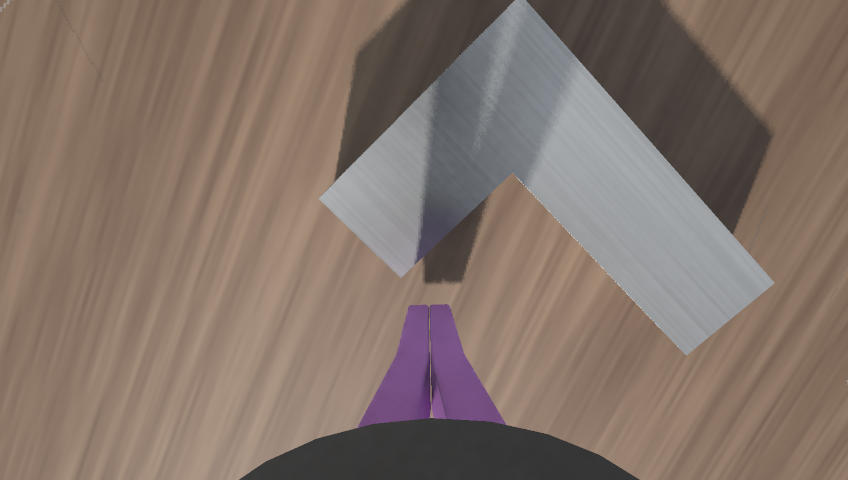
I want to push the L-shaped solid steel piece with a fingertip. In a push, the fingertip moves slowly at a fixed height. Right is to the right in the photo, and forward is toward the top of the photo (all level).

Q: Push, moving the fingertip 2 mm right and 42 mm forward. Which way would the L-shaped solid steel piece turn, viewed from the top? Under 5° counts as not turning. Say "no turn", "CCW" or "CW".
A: CW
